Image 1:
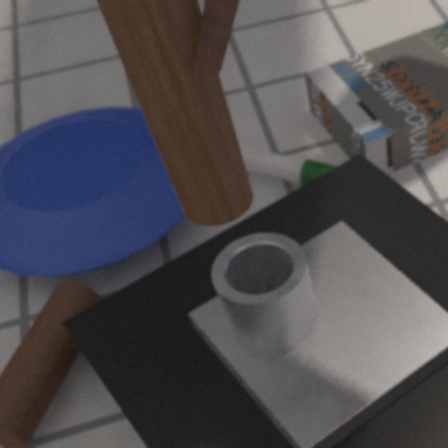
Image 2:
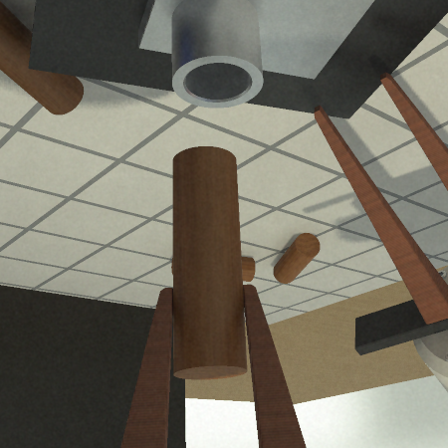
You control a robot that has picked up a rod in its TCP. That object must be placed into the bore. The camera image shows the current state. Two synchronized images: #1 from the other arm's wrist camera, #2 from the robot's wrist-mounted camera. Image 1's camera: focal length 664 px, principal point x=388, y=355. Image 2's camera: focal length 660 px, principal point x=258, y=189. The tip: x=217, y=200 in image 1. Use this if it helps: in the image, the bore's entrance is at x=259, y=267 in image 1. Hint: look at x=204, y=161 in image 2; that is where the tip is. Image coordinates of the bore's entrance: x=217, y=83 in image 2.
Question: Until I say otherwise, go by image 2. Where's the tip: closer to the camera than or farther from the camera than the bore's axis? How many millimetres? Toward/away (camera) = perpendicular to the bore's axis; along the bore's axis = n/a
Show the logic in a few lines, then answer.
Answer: Image 2: tip at x=204, y=161, bore at x=217, y=83
Image 1: tip at x=217, y=200, bore at x=259, y=267
Let g be the gap along the axis, d the offset away from image 2's camera, and s the offset to the right in image 2
s ≈ -4.4 mm
In image 2 it looks 20.6 mm out along the axis: 0.82 g + 0.57 d + 0.01 s = 20.6
In image 1 it looks 17.7 mm out along the axis: 0.7 g - 0.45 d - 0.56 s = 17.7
Solving: g = 23.4 mm, d = 2.5 mm
Final answer: farther, 2.5 mm
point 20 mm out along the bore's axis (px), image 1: x=241, y=211
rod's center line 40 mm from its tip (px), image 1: x=162, y=40
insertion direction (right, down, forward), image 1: [0.05, 0.57, 0.82]
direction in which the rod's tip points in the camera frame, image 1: [0.05, 0.57, 0.82]
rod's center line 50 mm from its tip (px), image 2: x=209, y=349
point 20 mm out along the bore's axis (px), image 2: x=220, y=145
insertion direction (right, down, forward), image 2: [-0.06, -0.90, 0.43]
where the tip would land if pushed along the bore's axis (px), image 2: x=202, y=88
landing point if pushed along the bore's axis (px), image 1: x=240, y=267
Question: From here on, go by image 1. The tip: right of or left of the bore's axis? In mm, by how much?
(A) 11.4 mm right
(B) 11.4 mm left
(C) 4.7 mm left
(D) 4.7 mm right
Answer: C
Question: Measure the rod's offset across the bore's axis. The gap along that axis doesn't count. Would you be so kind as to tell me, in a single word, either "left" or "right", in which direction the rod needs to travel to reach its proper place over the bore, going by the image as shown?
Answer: right
